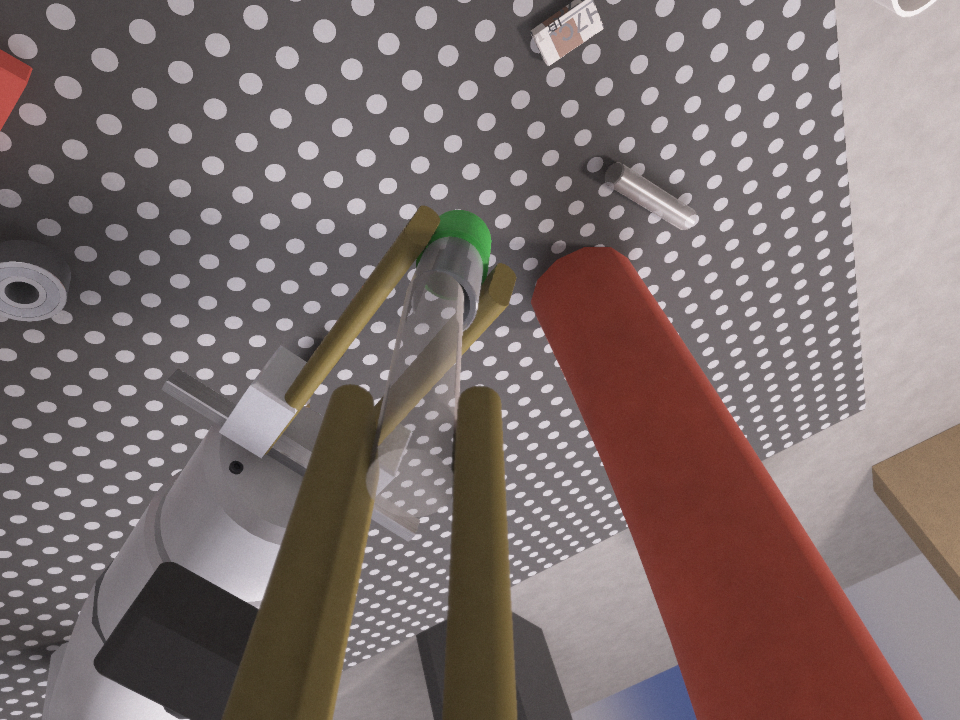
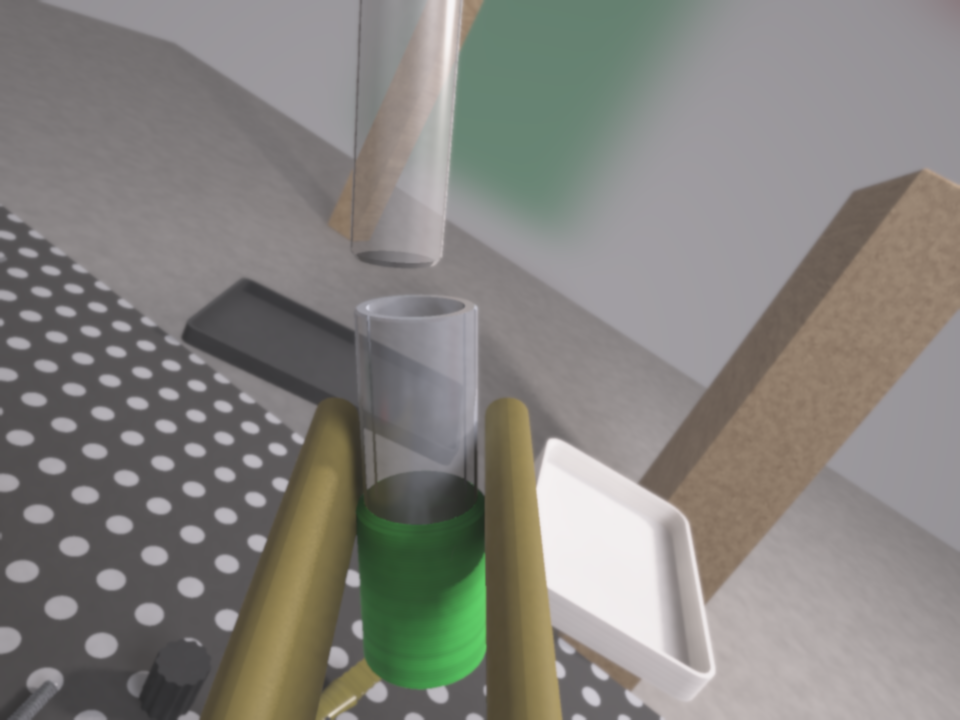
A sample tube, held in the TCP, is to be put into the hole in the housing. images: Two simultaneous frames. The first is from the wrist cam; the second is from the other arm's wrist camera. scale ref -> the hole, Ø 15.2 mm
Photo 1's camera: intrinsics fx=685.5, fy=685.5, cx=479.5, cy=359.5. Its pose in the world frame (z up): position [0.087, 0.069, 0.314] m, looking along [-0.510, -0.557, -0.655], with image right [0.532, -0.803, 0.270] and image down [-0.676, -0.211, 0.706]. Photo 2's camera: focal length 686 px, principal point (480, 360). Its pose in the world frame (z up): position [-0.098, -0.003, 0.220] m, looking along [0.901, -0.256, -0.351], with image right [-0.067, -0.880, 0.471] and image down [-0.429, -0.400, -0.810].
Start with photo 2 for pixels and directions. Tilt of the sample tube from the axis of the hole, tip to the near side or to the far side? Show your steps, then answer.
Tip at (395, 259)
30 mm back along its center line: (408, 49)
If it were straight, that would be at (388, 50)
The difference has a component of 1.9 px to the near side
At about 1.04 px/mm, that's 1.9 / 1.04 = 1.8 mm
Its back end leans asin(1.8 / 30) = 3° that way, so its tip points to the far side
So: far side

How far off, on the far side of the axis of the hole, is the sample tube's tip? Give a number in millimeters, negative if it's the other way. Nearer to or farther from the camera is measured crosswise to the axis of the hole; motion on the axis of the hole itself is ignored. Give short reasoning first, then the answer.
Photo 2: tip at (395, 259), hole at (416, 306)
Photo 1: tip at (435, 296), hole at (440, 304)
Let g be the gap along the axis, d the offset away from photo 2's camera, and s the offset to the right in photo 2
s ≈ -2.9 mm
In photo 2 it looks 7.4 mm out along the axis: 0.98 g + 0.21 d = 7.4
In photo 1 it looks -1.6 mm out along the axis: 0.36 g - 0.91 d + 0.23 s = -1.6
Solving: g = 6.8 mm, d = 3.7 mm
So: 3.7

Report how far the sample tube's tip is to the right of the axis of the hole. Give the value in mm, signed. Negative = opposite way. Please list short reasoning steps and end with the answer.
Tip at (395, 259), hole at (416, 306)
Gap along the axis ≈ 6.8 mm
Pushed straight in, it lands at (397, 301)
Its miss has a component of 18.6 px left
Scale that way ≈ 6.43 px/mm
Offset = 18.6 / 6.43 = 2.9 mm
So: -2.9
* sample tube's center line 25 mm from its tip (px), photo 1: (428, 345)
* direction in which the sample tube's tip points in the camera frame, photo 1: [0.00, -0.51, 0.86]
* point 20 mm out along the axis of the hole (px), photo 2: (412, 171)
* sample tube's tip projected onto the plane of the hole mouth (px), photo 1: (438, 287)

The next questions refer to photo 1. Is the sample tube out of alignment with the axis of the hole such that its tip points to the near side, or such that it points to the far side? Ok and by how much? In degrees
near side, 5°
